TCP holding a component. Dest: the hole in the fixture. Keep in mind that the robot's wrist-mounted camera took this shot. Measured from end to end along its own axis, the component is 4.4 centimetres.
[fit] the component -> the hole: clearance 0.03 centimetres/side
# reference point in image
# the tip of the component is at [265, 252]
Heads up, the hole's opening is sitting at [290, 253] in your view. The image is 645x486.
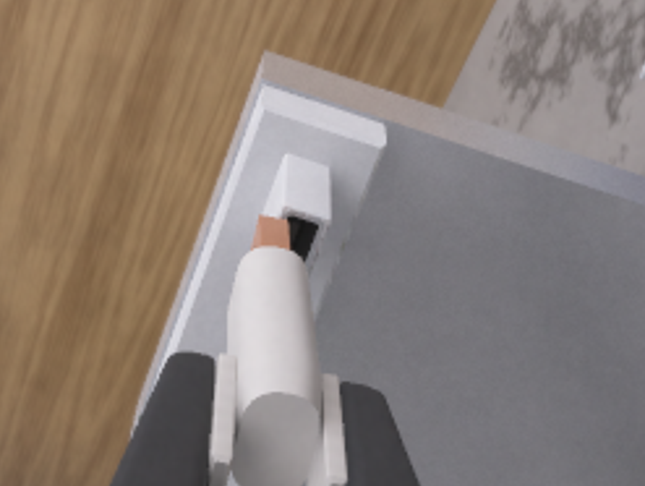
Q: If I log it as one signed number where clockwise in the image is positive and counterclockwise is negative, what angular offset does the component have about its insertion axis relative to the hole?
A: -6°
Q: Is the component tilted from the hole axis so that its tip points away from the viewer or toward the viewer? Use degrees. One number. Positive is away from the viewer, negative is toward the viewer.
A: 3
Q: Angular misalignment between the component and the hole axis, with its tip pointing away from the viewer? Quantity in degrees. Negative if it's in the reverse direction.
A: 3
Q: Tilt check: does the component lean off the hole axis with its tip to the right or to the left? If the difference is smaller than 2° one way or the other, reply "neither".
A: left
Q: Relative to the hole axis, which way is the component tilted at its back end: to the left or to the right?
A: right
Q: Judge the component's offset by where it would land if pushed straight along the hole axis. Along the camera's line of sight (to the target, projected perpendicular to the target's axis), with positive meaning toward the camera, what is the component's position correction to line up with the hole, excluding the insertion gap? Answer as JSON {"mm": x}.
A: {"mm": -1.2}
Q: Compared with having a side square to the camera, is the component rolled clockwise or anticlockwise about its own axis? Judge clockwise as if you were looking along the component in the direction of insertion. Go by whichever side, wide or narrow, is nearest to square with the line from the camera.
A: clockwise
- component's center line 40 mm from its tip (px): [274, 420]
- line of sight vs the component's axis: 28°
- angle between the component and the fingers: 4°
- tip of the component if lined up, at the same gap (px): [290, 261]
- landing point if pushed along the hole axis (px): [265, 245]
